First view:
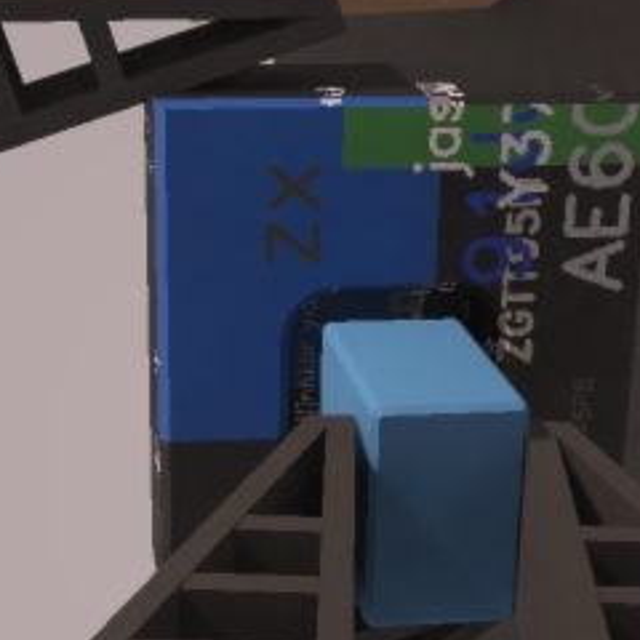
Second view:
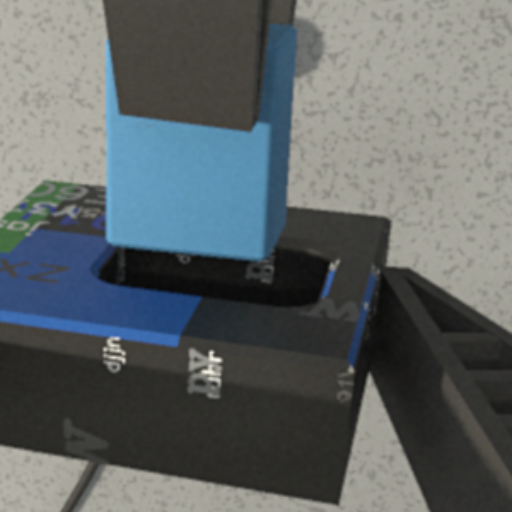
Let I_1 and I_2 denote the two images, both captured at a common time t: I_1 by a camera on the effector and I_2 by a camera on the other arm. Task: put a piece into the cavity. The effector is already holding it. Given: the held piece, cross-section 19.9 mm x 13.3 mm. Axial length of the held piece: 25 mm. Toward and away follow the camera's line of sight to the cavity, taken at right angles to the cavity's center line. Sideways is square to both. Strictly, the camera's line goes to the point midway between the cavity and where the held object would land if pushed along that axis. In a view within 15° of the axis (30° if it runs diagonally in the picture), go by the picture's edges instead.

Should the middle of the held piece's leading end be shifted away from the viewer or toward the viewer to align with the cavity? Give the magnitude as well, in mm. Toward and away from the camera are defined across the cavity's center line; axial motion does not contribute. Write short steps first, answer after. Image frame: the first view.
The first view: leading end at (388, 418), cavity at (393, 427)
The second view: leading end at (197, 236), cavity at (216, 261)
Let g be the gap along the axis, d the offset away from the first view's camera, and s the offset to the right in the first view
s ≈ 0.0 mm
In the first view it looks -1.0 mm out along the axis: 0.4 g + 0.92 d = -1.0
In the second view it looks 3.0 mm out along the axis: 0.92 g + 0.11 d + 0.37 s = 3.0
Solving: g = 3.6 mm, d = -2.6 mm
So: 2.6 mm away
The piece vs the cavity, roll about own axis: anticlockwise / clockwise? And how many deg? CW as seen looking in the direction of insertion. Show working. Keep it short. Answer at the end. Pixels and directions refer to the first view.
Across its leading end, its midline runs from (325, 420) to (449, 416)
Matched to the cavity, that would run from (325, 421) to (449, 416)
So it's rolled about 0°
So: 0°
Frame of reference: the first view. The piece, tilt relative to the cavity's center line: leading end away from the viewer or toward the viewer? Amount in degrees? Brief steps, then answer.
If it were straight, the piece would be seen about 23° from end-on
It's seen about 23° from end-on
Its tail end leans 23 - 23 = 0°
So: 0°
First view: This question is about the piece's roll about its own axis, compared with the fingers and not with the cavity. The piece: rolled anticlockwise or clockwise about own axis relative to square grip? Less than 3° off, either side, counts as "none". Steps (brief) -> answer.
Across its leading end, its midline runs from (325, 420) to (449, 416)
Square in the fingers, that would run from (325, 420) to (449, 416)
So it's rolled about 0°
So: none
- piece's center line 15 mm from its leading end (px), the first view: (421, 475)
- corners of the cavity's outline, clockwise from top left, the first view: (290, 296), (503, 291), (488, 547), (287, 557)
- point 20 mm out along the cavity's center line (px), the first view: (434, 507)
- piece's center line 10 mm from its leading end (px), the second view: (199, 158)
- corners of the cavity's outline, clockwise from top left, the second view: (135, 221), (336, 245), (313, 308), (88, 279)
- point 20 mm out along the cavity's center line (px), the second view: (224, 104)
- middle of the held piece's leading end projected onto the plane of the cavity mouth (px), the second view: (196, 262)
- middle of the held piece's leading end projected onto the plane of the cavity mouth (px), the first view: (381, 405)
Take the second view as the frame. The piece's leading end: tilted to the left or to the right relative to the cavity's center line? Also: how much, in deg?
1° right
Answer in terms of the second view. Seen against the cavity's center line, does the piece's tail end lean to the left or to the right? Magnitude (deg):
1° left
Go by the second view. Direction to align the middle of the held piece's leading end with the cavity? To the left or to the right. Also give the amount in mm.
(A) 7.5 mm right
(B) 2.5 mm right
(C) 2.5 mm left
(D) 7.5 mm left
B
